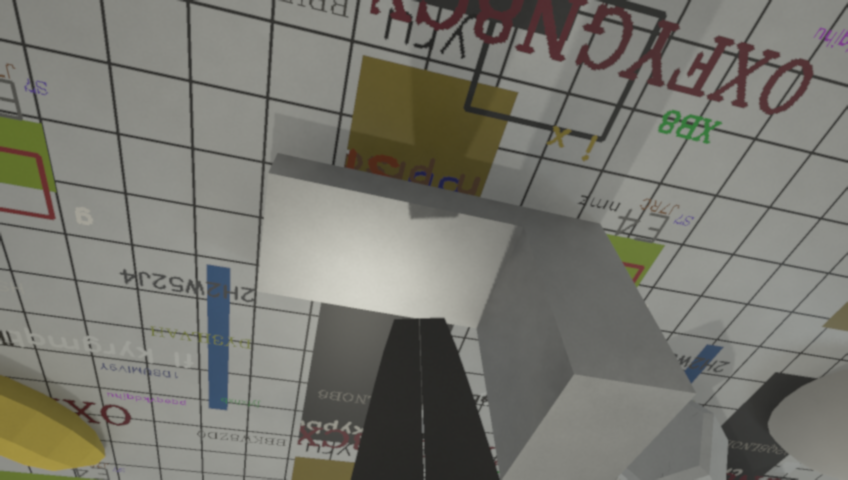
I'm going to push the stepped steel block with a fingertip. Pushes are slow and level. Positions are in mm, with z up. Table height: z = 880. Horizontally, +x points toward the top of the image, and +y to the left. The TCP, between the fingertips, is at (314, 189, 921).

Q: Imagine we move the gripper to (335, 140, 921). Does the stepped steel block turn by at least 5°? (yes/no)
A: yes

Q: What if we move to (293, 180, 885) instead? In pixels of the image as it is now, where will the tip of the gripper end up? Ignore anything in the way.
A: (440, 301)

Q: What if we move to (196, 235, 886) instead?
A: (323, 449)

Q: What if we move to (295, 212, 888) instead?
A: (353, 304)

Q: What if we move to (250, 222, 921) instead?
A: (328, 456)

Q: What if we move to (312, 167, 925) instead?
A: (497, 347)

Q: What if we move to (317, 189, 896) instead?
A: (417, 269)

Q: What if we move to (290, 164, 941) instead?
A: (508, 441)

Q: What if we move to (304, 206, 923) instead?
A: (360, 361)
